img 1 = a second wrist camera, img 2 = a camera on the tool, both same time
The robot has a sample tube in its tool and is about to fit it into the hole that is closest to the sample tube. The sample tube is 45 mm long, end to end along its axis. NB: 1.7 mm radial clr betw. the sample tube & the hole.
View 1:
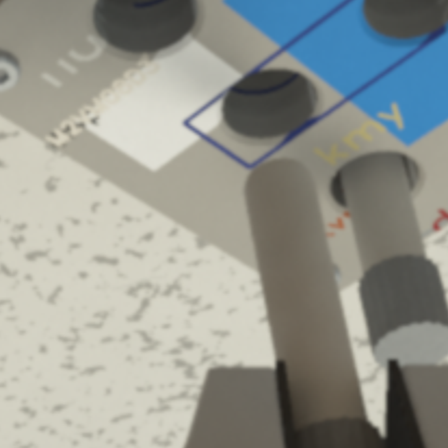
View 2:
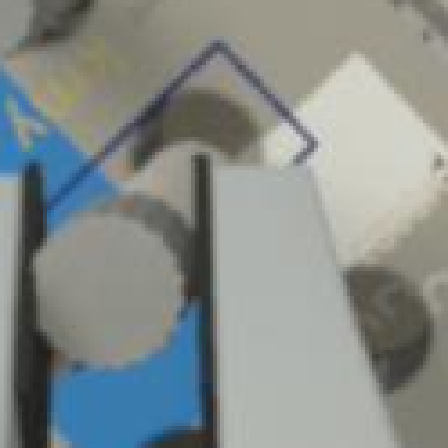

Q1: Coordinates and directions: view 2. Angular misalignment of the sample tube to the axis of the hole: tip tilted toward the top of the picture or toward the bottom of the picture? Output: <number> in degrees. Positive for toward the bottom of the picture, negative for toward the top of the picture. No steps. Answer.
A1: 0

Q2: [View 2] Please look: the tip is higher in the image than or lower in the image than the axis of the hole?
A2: lower

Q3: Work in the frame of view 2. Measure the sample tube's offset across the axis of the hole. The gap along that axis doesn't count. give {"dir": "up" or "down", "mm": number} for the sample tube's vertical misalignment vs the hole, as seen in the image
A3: {"dir": "down", "mm": 0.9}
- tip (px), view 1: [277, 180]
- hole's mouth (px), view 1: [270, 108]
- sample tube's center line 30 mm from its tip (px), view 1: [323, 402]
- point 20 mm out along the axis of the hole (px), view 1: [296, 240]
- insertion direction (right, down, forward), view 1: [-0.12, -0.84, 0.53]
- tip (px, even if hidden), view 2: [192, 189]
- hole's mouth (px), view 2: [197, 159]
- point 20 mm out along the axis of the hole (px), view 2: [168, 192]
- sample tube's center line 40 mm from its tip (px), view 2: [118, 276]
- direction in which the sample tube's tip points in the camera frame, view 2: [0.14, -0.14, 0.98]
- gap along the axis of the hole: 11.9 mm
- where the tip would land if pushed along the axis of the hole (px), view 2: [208, 169]
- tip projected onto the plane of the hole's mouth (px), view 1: [262, 103]
